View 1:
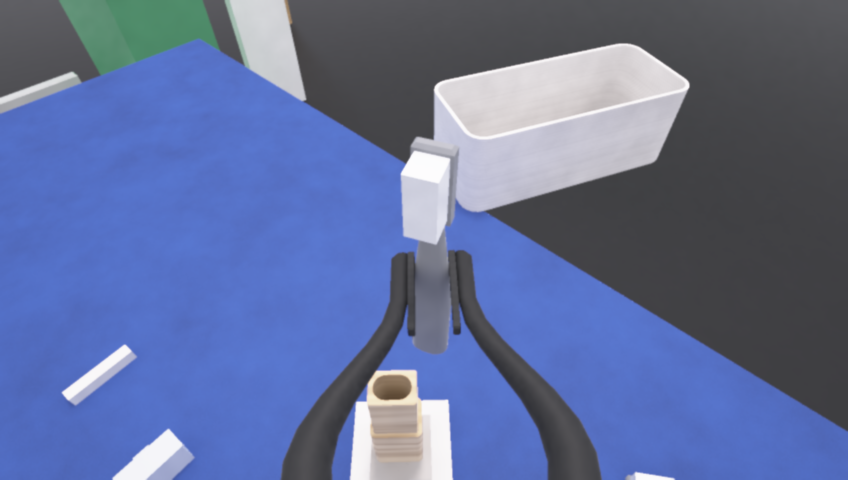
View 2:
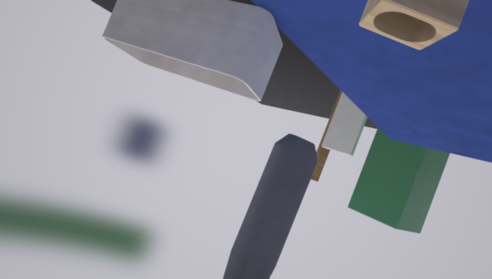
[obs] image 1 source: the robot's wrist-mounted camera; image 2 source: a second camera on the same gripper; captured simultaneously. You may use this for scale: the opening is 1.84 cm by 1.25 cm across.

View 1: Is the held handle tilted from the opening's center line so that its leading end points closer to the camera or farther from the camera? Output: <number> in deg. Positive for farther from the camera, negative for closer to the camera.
0
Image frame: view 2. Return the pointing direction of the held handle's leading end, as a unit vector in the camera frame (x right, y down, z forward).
[0.38, -0.92, 0.03]
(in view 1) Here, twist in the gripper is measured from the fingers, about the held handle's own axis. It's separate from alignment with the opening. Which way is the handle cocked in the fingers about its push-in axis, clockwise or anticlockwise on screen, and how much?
clockwise, 20°
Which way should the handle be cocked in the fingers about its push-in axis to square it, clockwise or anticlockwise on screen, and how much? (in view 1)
anticlockwise, 20°
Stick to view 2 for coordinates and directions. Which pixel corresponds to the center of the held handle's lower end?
[301, 139]
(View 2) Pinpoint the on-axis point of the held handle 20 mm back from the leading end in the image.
[275, 204]
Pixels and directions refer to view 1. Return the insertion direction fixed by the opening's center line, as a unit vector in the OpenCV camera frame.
[0.01, 0.67, 0.75]
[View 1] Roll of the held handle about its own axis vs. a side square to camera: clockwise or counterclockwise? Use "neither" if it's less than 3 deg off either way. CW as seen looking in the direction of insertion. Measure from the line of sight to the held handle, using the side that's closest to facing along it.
Clockwise
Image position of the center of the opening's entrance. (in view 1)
[392, 387]
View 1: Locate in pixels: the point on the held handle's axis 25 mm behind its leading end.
[430, 312]
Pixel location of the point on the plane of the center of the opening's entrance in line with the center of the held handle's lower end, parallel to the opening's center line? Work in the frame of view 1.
[429, 394]
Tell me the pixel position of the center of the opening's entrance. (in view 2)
[403, 27]
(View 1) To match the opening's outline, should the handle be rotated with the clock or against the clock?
against
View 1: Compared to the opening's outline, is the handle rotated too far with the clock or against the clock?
with
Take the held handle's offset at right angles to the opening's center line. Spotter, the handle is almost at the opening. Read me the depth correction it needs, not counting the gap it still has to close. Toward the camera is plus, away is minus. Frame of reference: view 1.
-5 mm
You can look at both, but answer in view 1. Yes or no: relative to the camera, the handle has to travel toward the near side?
No
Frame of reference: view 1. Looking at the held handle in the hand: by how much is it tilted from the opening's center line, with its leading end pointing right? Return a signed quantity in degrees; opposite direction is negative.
-1
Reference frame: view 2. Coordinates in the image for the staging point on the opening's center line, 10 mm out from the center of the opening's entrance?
[391, 57]
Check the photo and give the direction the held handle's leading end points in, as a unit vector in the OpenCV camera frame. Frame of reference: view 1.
[0.00, 0.66, 0.75]
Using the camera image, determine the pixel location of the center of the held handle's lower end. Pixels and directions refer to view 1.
[429, 347]
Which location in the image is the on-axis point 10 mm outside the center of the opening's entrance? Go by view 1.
[390, 377]
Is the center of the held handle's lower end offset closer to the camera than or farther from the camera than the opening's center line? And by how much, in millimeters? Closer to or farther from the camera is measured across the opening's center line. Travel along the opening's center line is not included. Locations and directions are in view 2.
9 mm closer
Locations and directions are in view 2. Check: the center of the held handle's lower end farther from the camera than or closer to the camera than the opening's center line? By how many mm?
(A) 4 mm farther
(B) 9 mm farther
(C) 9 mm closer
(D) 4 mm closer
C
